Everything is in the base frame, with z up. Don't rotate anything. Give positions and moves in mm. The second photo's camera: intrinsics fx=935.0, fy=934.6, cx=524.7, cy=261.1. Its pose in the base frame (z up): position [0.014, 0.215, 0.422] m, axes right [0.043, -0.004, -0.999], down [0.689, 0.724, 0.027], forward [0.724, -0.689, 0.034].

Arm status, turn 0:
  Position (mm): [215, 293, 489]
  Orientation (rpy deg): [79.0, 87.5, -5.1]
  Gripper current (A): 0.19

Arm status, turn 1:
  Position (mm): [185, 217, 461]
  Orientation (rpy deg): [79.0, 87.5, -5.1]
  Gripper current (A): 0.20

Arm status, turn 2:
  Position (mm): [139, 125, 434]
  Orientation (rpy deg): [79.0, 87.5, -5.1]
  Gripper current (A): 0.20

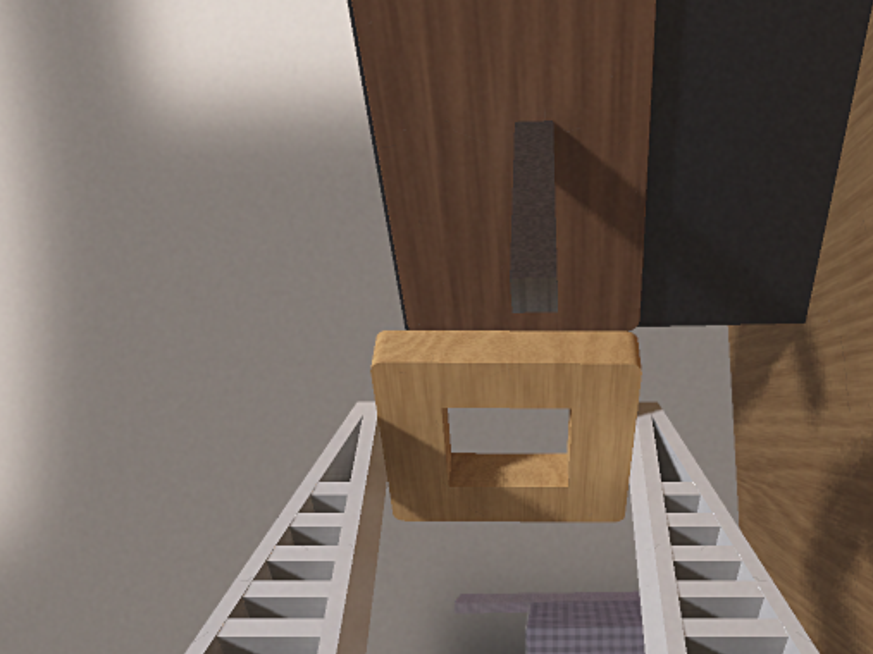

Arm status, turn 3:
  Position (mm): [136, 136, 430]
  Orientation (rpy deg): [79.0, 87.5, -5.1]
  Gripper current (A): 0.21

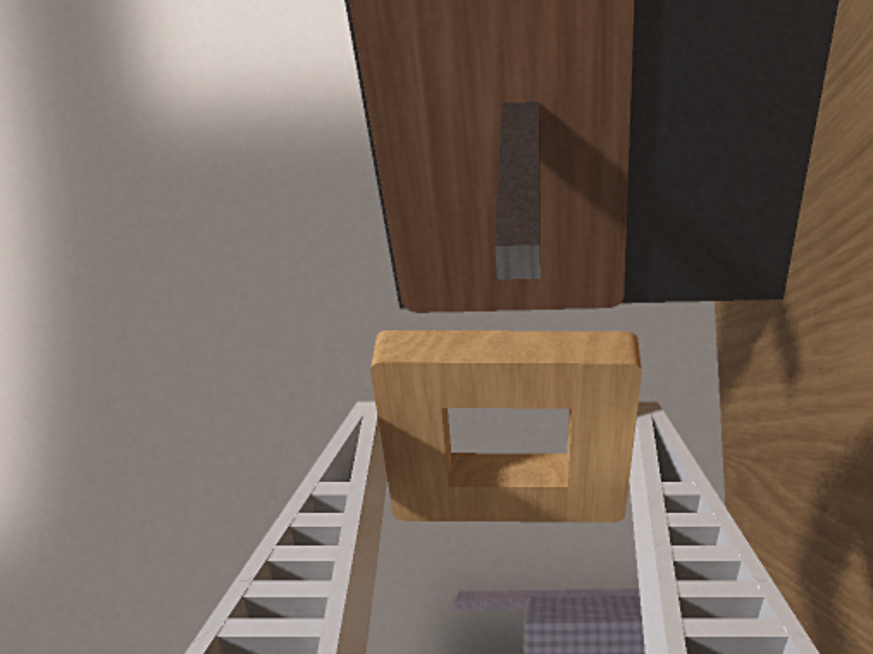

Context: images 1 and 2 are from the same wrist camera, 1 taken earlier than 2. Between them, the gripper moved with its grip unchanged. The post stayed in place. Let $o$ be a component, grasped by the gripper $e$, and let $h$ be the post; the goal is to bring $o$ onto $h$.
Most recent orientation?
[79.0, 87.5, -5.1]
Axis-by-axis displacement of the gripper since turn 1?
[-49, -81, -31]
